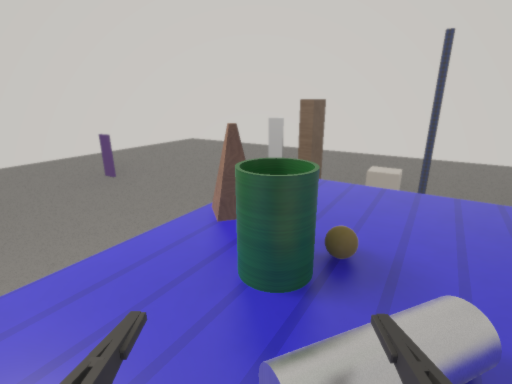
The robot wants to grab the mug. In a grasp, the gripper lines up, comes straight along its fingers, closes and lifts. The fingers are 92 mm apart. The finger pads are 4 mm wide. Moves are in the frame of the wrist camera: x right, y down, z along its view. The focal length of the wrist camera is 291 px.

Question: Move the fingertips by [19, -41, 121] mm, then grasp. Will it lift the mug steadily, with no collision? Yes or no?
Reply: Yes
